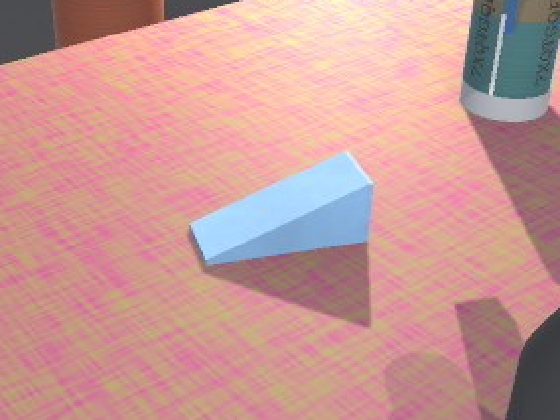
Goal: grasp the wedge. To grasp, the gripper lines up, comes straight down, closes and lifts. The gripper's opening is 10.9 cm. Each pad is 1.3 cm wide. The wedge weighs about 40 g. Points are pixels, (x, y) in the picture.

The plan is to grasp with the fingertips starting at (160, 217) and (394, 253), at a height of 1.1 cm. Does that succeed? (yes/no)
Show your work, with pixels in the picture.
Way in: clear.
The fingers overlap it by 0.8 cm from their tips.
They meet a corner or a slope.
That's too steep for friction to hold.
Answer: no
